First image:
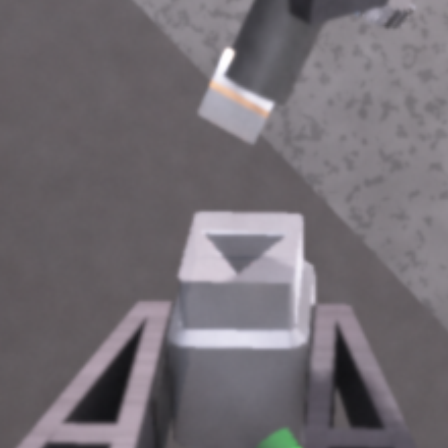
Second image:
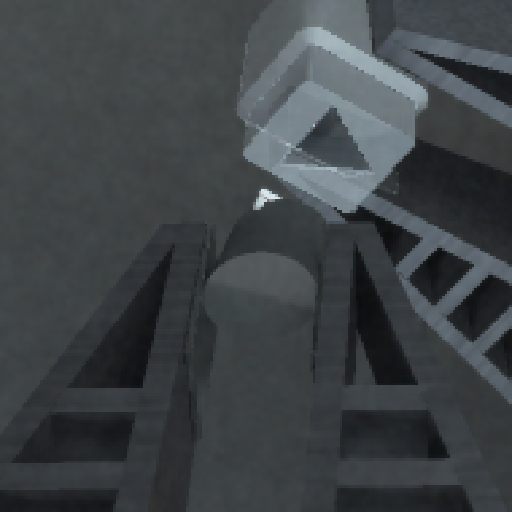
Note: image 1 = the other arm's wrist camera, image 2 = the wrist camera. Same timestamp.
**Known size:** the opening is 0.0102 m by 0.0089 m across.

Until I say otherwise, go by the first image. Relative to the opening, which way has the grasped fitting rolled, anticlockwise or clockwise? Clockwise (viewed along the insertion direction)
anticlockwise

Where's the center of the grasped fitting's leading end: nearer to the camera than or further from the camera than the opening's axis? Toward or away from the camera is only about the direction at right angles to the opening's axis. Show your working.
The first image: tip at [233, 129], opening at [242, 245]
The second image: tip at [285, 225], opening at [328, 148]
Let g be the gap along the axis, d the offset away from the first image's camera, and s the offset to the right in the first image
s ≈ -0.8 mm
In the first image it looks 13.8 mm out along the axis: 0.84 g + 0.54 d = 13.8
In the second image it looks -3.8 mm across the axis (right is positive): -0.92 d + 0.4 s = -3.8
Solving: g = 14.0 mm, d = 3.8 mm
=> further

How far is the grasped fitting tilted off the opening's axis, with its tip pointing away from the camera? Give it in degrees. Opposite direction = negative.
-15

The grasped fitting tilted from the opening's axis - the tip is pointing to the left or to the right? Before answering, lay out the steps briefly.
Tip at [233, 129]
10 mm back along its center line: [268, 54]
If it were straight, that would be at [231, 53]
The difference has a component of 37.5 px to the right
At about 8.46 px/mm, that's 37.5 / 8.46 = 4.4 mm
Its back end leans asin(4.4 / 10) = 26° that way, so its tip points to the left
=> left
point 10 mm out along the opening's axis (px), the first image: [241, 173]
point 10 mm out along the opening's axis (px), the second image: [323, 208]
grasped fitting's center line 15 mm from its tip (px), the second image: [273, 260]
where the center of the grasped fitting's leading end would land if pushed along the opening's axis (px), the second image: [295, 140]
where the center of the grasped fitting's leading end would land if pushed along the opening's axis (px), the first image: [235, 229]

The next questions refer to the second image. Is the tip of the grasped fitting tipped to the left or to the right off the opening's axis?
right

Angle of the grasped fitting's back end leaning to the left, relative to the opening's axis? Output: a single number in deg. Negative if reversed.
+3

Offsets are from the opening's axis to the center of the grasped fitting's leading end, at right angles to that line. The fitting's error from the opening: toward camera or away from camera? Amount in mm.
Toward camera, 0.7 mm.

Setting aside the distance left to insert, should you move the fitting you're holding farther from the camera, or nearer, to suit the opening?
Farther

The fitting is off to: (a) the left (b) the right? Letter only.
a

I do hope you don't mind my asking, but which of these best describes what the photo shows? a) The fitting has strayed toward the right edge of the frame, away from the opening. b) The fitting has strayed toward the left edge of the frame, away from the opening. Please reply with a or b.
b
